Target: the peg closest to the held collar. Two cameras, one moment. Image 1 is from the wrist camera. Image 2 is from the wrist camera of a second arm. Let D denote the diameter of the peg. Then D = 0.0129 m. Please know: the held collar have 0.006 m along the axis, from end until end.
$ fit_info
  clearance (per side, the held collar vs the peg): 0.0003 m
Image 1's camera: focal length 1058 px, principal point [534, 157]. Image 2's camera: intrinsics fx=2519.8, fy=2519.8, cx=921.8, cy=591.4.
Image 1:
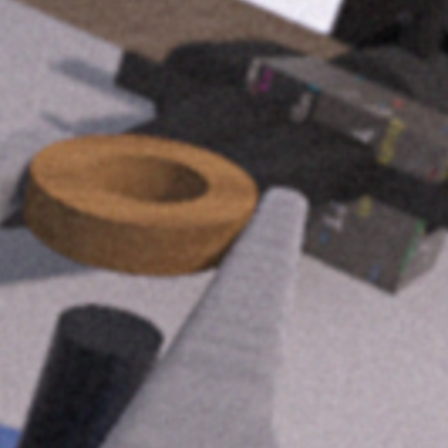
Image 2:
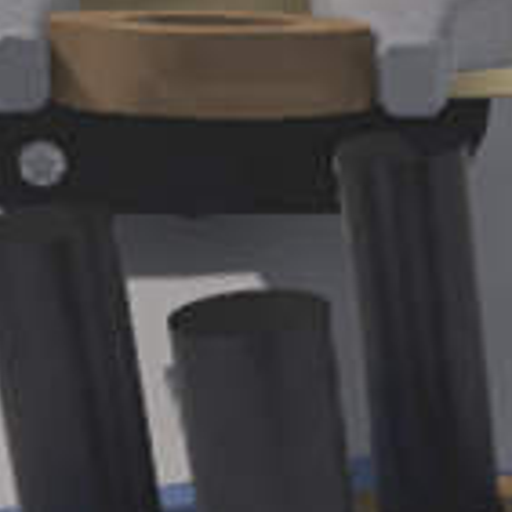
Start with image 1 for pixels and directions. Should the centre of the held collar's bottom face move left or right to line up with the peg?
right

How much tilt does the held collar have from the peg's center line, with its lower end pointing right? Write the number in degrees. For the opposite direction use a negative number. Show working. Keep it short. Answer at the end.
Lower end at [139, 226]
10 mm back along its center line: [154, 147]
If it were straight, that would be at [166, 147]
The difference has a component of 11.2 px left
At about 9.28 px/mm, that's 11.2 / 9.28 = 1.2 mm
Its top leans asin(1.2 / 10) = 7° that way, so its lower end points right
So: 7

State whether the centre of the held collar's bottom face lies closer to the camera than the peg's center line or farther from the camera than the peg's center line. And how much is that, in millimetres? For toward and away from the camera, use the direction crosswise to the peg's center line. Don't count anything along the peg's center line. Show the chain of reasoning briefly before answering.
Image 1: lower end at [139, 226], peg at [112, 329]
Image 2: lower end at [215, 101], peg at [249, 312]
Let g be the gap along the axis, d the offset away from image 1's camera, and s the offset to the right in image 1
s ≈ -0.7 mm
In image 1 it looks 12.0 mm out along the axis: 0.9 g + 0.44 d = 12.0
In image 2 it looks 16.7 mm out along the axis: 0.96 g - 0.29 d - 0.06 s = 16.7
Solving: g = 15.8 mm, d = -5.1 mm
So: 5.1 mm closer

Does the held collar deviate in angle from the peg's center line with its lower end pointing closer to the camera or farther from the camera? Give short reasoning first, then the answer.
Lower end at [139, 226]
10 mm back along its center line: [154, 147]
If it were straight, that would be at [166, 147]
The difference has a component of 2.5 px closer to the camera
At about 2.57 px/mm, that's 2.5 / 2.57 = 1.0 mm
Its top leans asin(1.0 / 10) = 6° that way, so its lower end points farther from the camera
So: farther
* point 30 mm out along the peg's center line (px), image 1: [186, 105]
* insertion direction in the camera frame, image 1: [-0.37, 0.91, 0.19]
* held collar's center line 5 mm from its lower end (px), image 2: [213, 37]
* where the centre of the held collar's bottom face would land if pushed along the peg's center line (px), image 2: [242, 294]
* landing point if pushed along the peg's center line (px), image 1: [99, 346]

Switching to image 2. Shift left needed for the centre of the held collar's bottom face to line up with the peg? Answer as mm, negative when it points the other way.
-0.4

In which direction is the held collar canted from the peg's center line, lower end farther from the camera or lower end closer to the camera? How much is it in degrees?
7° closer

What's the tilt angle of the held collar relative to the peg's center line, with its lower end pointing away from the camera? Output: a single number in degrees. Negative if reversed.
-7
